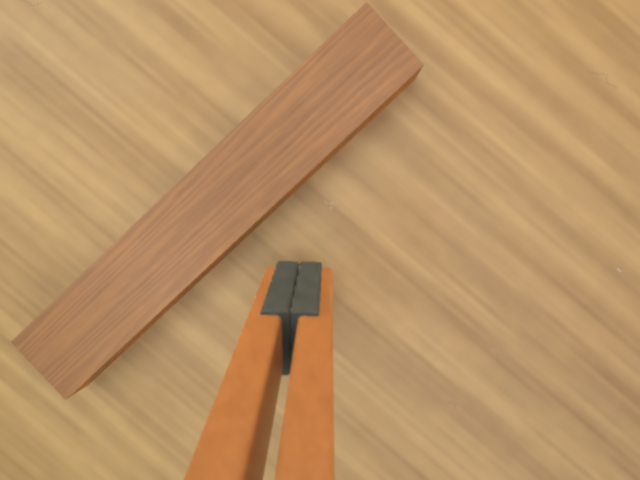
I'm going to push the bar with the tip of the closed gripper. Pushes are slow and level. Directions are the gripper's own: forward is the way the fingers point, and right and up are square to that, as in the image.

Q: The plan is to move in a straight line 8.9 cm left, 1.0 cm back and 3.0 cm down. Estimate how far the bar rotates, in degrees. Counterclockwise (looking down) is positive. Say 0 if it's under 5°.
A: -11
